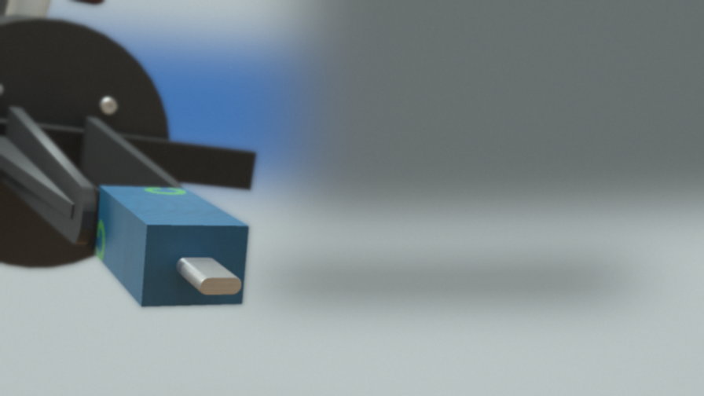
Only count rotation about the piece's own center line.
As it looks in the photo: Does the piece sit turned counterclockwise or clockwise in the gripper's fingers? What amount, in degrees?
Counterclockwise, 4°

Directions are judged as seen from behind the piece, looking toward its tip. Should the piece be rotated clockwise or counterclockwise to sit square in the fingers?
Counterclockwise
